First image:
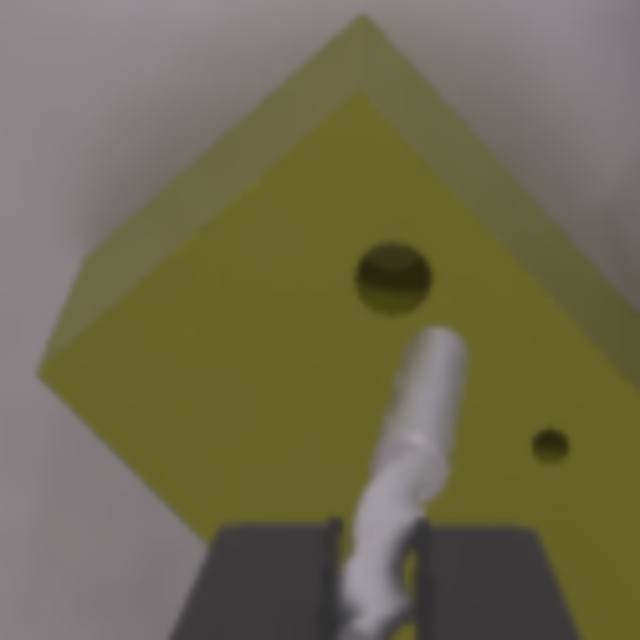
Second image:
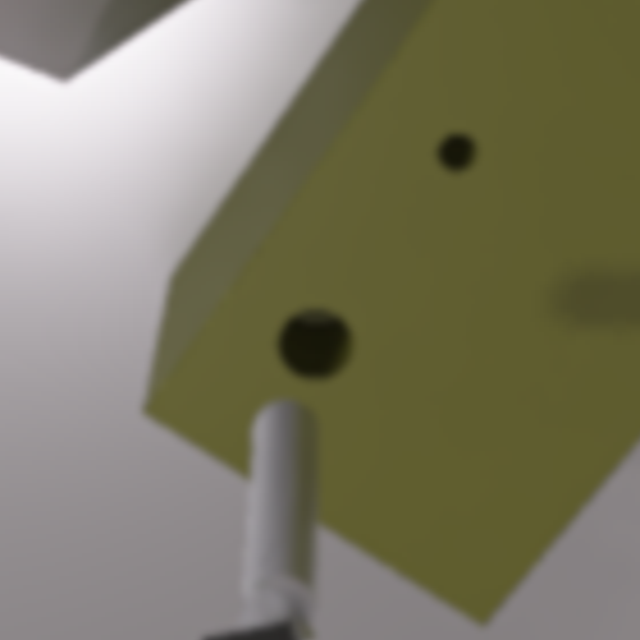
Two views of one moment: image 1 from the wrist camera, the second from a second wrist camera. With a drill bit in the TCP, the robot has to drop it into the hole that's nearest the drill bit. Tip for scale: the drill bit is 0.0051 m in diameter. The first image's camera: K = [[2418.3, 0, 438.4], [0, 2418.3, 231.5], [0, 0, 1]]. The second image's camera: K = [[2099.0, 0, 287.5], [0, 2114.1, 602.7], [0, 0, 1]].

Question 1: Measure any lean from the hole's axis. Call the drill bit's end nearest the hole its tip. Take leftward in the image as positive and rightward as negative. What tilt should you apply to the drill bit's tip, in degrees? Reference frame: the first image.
5°
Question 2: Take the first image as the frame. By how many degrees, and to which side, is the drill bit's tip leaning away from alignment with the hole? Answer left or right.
5 degrees, right
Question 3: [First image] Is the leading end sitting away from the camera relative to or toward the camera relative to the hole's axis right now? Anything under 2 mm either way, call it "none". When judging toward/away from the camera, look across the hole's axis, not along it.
none
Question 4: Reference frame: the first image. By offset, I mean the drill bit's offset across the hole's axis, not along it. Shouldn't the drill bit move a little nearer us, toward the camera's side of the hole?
No
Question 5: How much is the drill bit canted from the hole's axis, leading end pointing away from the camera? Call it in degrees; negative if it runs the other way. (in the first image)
+2
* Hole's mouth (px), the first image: (393, 279)
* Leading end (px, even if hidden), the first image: (436, 357)
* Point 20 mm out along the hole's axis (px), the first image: (393, 354)
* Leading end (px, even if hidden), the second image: (287, 426)
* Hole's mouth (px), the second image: (315, 344)
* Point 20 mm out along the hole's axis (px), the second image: (312, 439)
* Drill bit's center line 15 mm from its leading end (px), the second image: (282, 530)
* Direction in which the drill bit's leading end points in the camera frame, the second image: [0.02, -0.56, 0.83]
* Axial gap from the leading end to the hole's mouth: 24.0 mm
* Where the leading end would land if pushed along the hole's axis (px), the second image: (294, 313)
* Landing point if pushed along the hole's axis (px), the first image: (431, 266)
